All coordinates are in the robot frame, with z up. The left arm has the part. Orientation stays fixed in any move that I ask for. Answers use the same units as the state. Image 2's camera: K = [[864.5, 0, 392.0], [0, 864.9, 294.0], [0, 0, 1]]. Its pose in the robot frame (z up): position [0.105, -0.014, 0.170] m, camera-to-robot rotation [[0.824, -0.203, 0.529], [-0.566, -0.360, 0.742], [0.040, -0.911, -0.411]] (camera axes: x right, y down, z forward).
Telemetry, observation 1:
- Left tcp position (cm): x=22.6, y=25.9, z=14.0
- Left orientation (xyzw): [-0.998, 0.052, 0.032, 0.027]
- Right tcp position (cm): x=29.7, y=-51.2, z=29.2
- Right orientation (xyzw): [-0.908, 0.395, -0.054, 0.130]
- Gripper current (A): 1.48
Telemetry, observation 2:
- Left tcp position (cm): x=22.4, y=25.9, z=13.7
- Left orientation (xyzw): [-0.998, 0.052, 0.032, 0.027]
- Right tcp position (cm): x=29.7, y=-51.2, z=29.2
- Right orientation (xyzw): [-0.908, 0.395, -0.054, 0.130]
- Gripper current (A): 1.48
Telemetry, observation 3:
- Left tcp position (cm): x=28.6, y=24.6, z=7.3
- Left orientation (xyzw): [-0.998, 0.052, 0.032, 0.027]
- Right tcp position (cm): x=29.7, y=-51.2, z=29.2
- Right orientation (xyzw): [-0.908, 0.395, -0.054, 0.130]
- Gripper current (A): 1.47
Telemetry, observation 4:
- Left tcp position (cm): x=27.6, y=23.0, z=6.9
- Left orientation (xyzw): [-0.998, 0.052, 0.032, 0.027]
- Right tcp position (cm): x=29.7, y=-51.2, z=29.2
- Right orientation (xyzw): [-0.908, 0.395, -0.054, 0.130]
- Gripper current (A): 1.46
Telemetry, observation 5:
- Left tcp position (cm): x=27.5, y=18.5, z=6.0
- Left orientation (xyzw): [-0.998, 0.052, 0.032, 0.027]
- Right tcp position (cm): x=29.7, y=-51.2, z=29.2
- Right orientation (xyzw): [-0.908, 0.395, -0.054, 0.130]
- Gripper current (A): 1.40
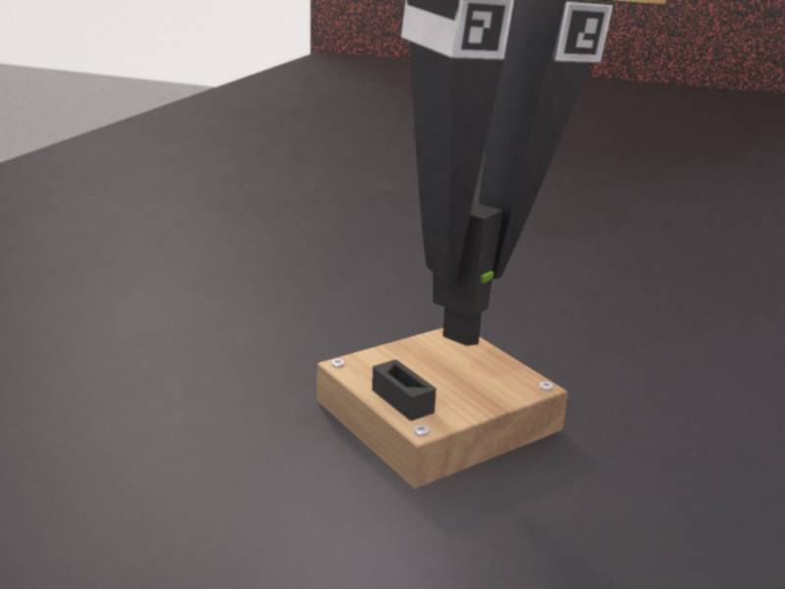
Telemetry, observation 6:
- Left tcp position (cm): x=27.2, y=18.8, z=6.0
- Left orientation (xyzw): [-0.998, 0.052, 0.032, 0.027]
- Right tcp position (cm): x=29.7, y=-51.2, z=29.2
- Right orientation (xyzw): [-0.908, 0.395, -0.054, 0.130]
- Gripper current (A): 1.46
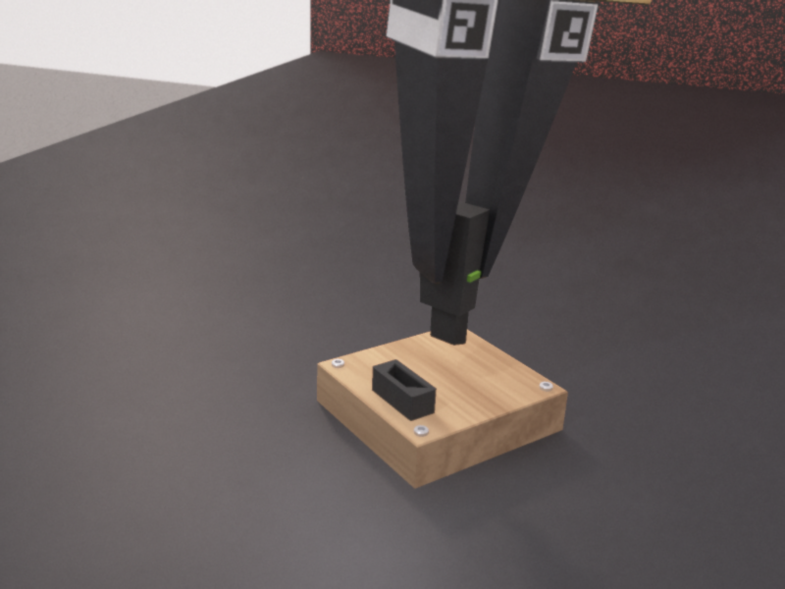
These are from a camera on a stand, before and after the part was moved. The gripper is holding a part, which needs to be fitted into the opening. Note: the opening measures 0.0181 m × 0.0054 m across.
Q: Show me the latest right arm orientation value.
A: [-0.908, 0.395, -0.054, 0.130]

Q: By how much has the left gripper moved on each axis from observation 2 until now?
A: x=4.8, y=-7.1, z=-7.7

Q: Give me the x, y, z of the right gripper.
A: x=29.7, y=-51.2, z=29.2

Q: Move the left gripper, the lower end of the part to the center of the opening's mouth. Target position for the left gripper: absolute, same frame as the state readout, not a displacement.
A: x=25.6, y=18.9, z=5.0
